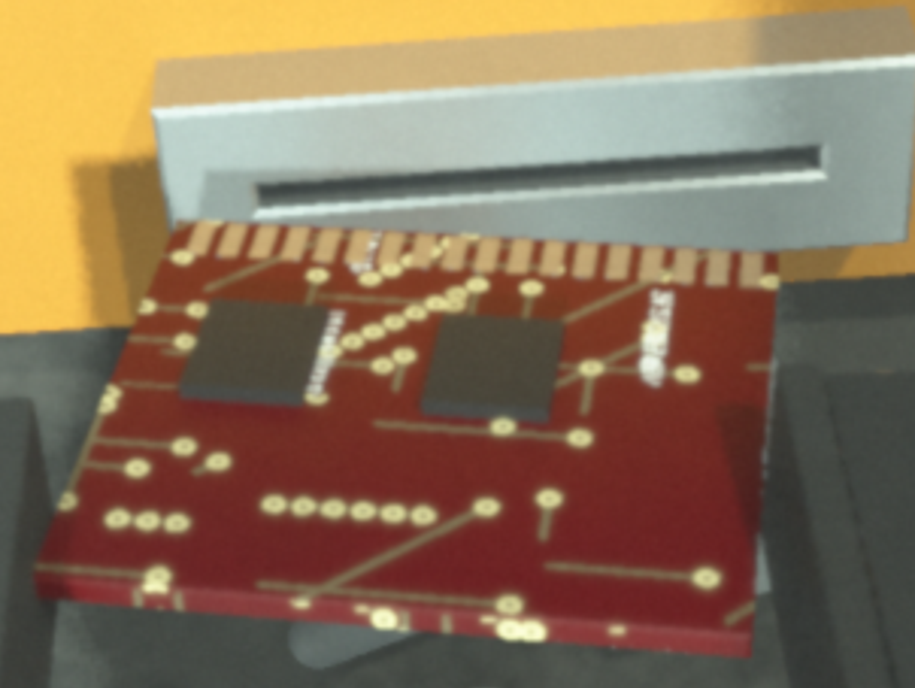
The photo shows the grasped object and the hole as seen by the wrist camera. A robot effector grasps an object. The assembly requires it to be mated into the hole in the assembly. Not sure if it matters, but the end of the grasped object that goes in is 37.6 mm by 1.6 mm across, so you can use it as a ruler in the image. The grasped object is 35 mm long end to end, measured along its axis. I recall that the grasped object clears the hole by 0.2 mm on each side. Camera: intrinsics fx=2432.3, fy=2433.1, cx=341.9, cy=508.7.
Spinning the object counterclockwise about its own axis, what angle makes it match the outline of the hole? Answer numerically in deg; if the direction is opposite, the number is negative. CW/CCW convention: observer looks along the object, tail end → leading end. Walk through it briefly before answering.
Across its leading end, its midline runs from (179, 227) to (778, 261)
Matched to the hole, that would run from (180, 234) to (778, 254)
So it's rolled about 2° clockwise
=> 2

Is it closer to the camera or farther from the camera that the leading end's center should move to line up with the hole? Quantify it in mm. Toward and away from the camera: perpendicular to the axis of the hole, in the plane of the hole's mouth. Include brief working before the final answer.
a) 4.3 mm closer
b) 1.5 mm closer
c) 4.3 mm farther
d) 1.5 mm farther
Leading end at (472, 244), hole at (538, 180)
Gap along the axis ≈ 12.9 mm
Pushed straight in, it lands at (463, 134)
Its miss has a component of 54.4 px closer to the camera
Scale that way ≈ 12.78 px/mm
Offset = 54.4 / 12.78 = 4.3 mm
=> c

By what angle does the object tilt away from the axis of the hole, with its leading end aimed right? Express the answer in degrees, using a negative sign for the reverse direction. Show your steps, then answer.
Leading end at (472, 244)
30 mm back along its center line: (397, 558)
If it were straight, that would be at (499, 564)
The difference has a component of 100.8 px left
At about 18.9 px/mm, that's 100.8 / 18.9 = 5.3 mm
Its tail end leans asin(5.3 / 30) = 10° that way, so its leading end points right
=> 10

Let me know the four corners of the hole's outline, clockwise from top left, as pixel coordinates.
(255, 187), (822, 148), (821, 174), (258, 212)

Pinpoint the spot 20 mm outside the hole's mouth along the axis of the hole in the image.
(559, 359)

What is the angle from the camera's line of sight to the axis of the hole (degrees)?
33 degrees

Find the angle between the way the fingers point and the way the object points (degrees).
11 degrees

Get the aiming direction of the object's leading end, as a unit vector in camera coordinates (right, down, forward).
[0.17, -0.64, 0.75]
